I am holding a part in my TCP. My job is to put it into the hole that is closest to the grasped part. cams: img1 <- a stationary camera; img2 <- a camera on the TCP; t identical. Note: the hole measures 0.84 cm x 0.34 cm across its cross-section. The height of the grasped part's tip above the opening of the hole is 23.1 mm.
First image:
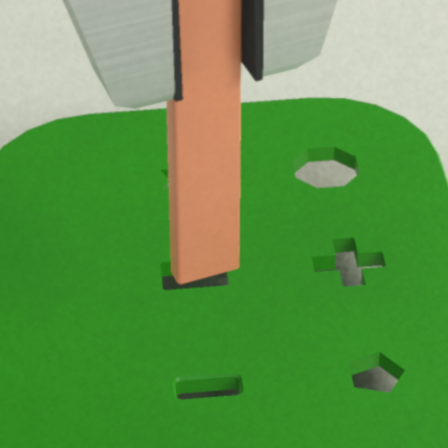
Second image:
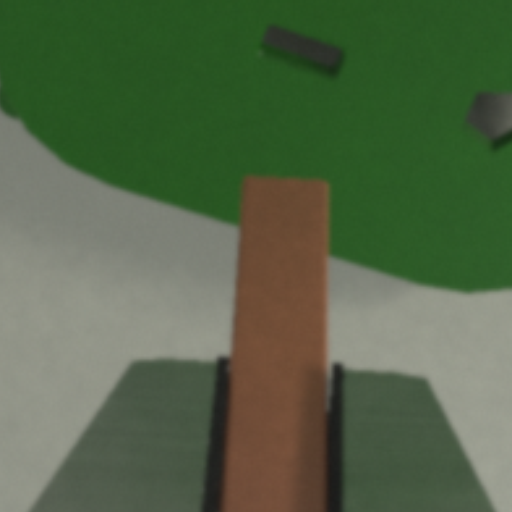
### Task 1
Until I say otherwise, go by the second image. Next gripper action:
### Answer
Turn the part 16° clockwise, as seen from its tail end. Shift the part 1 mm to the right and 3 mm toward the viewer. Then guide it straight in.
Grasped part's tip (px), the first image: [205, 270]
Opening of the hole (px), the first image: [208, 386]
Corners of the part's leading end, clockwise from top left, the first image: [169, 270], [231, 254], [240, 269], [178, 286]
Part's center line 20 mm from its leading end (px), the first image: [203, 140]
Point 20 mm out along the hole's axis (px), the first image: [203, 272]
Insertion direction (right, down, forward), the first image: [0.03, 0.80, 0.60]
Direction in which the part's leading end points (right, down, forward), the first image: [0.01, 0.79, 0.62]
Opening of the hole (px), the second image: [301, 52]
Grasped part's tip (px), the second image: [284, 190]
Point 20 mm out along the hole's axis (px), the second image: [296, 146]
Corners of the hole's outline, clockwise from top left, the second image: [268, 24], [345, 51], [333, 78], [257, 52]
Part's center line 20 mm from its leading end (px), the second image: [280, 314]
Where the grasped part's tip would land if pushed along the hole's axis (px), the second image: [291, 77]
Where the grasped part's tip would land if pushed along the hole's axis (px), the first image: [210, 403]
